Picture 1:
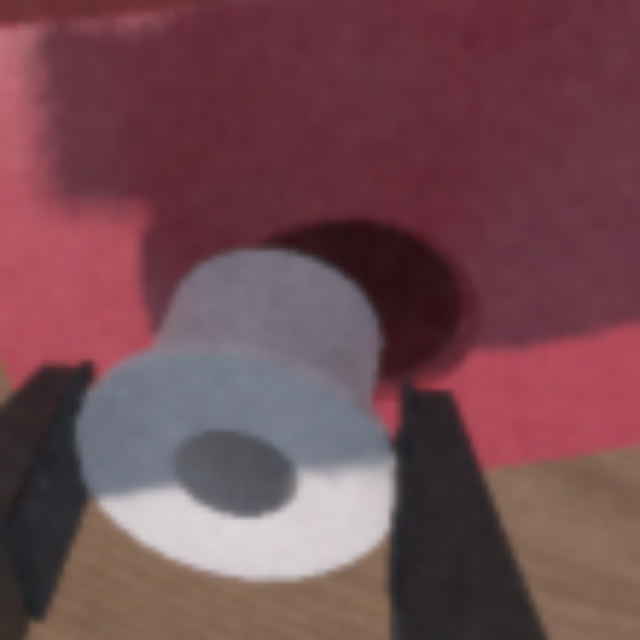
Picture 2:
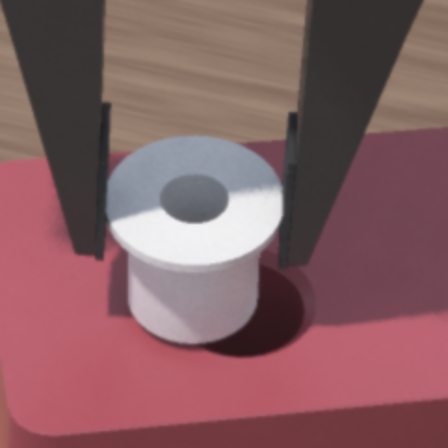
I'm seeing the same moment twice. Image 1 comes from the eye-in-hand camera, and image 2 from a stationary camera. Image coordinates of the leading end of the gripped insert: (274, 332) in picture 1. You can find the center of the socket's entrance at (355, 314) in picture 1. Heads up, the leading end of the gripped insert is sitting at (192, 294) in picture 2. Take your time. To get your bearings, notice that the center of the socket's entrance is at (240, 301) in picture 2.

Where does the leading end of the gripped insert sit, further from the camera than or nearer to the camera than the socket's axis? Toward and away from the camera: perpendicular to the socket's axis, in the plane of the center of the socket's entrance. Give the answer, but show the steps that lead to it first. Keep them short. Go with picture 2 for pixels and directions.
Picture 2: leading end at (192, 294), socket at (240, 301)
Picture 1: leading end at (274, 332), socket at (355, 314)
Let g be the gap along the axis, d the offset away from picture 2's camera, and s the offset to the right in picture 2
s ≈ -8.7 mm
In picture 2 it looks 0.5 mm out along the axis: 0.68 g + 0.74 d + 0.01 s = 0.5
In picture 1 it looks 3.5 mm out along the axis: 0.6 g - 0.8 d - 0.08 s = 3.5
Solving: g = 2.6 mm, d = -1.6 mm
Answer: Nearer
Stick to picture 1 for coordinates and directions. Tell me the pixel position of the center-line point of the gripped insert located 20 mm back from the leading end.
(242, 445)
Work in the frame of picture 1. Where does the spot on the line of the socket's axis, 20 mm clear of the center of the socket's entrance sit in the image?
(340, 426)
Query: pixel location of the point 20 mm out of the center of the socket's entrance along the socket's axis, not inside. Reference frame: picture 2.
(246, 224)
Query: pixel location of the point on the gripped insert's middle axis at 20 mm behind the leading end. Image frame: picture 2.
(194, 217)
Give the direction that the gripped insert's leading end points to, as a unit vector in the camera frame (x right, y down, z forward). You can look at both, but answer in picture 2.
[-0.08, 0.71, 0.70]
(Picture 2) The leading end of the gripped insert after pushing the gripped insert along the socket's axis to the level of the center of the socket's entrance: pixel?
(192, 304)
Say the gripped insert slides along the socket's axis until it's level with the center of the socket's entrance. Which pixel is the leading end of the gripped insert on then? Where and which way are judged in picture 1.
(277, 319)
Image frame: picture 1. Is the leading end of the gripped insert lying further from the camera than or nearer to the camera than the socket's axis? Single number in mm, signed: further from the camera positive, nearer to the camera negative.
+2.8
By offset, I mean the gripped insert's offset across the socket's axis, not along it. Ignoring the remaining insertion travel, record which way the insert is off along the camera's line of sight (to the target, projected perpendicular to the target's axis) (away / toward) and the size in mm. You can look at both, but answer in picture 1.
Away, 2.8 mm
